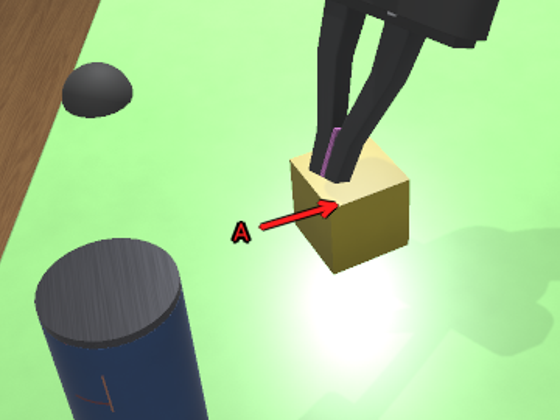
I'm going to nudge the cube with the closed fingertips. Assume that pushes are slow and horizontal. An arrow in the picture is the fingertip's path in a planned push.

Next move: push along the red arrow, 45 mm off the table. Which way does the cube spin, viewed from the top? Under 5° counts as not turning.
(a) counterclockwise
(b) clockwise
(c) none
a
